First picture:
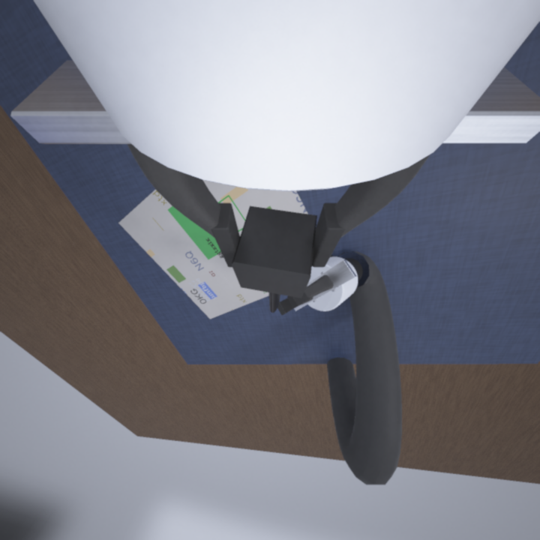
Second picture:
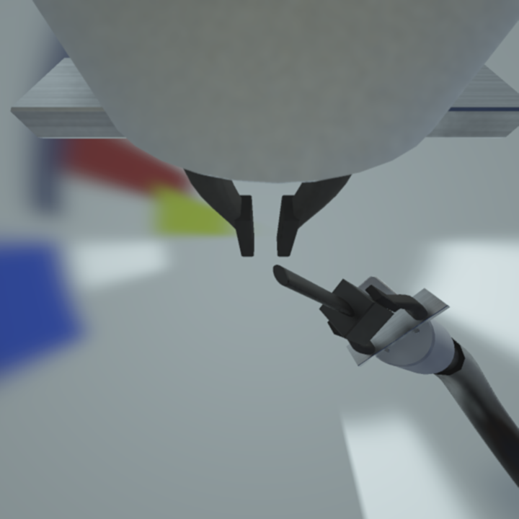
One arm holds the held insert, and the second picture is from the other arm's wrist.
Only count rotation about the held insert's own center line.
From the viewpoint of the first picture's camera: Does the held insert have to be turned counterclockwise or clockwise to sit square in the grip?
Counterclockwise
